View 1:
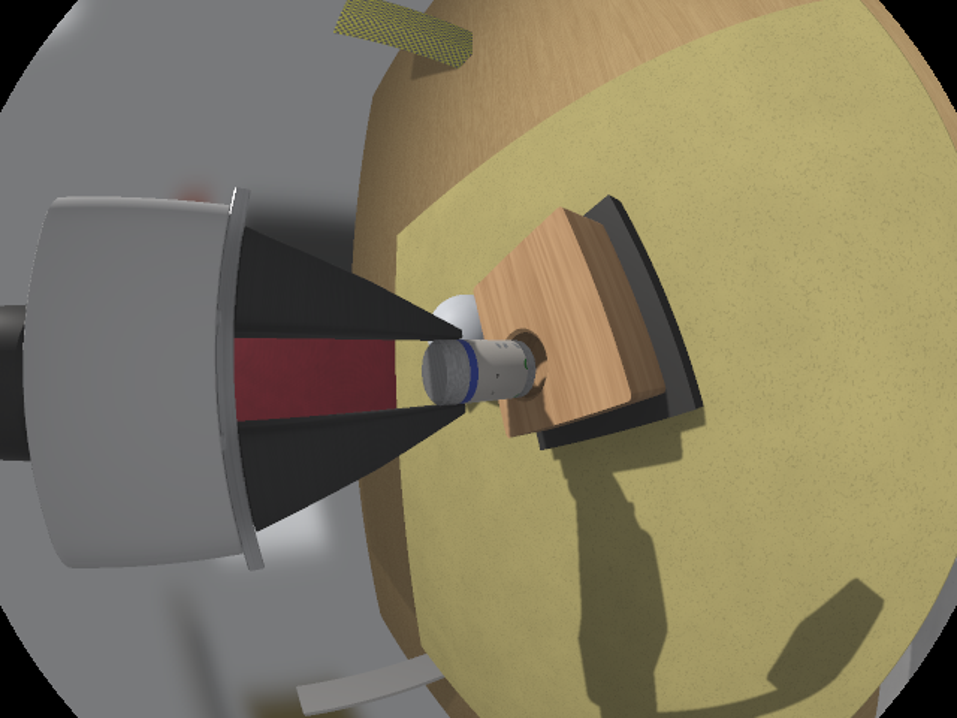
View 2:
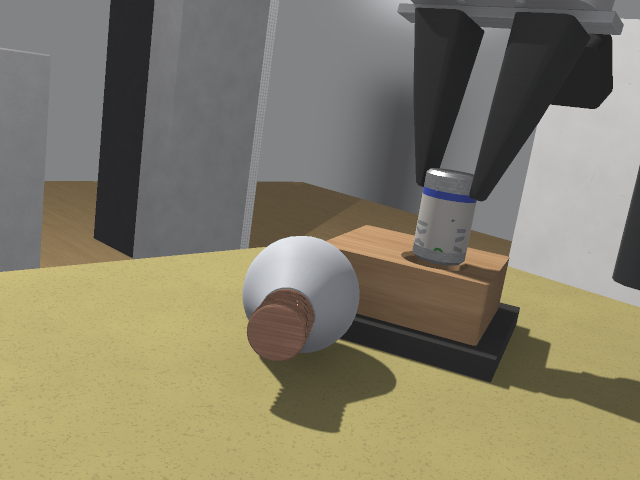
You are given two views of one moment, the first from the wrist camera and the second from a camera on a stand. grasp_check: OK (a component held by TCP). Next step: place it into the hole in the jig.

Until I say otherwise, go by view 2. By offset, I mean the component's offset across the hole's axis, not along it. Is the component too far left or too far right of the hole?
right
